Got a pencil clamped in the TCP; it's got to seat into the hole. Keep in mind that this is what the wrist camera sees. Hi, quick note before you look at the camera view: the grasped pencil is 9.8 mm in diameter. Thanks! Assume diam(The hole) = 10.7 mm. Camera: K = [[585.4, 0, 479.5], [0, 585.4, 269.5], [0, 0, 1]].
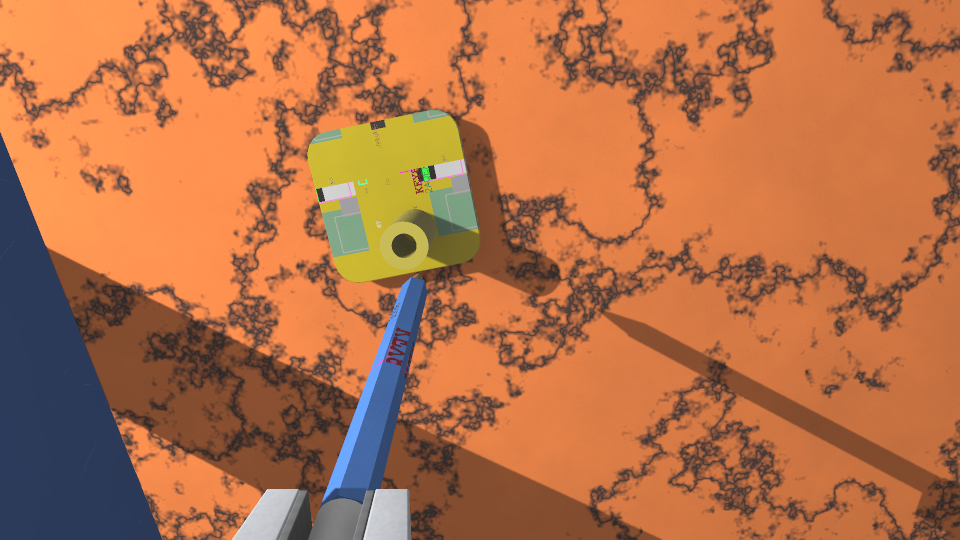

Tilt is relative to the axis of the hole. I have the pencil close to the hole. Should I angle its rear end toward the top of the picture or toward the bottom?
Top
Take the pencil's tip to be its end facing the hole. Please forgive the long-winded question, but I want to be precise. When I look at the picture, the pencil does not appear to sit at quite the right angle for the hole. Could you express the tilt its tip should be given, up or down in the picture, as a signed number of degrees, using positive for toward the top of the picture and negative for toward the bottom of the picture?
-6°
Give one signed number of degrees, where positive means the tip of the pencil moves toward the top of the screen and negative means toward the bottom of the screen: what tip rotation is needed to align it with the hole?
-6
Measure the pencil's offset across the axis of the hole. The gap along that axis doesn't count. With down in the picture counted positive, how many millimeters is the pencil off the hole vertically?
7.7 mm
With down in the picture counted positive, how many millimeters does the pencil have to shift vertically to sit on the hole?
-7.7 mm
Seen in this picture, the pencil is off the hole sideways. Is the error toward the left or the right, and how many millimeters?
Toward the right, 8.3 mm
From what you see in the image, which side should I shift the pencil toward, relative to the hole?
The left
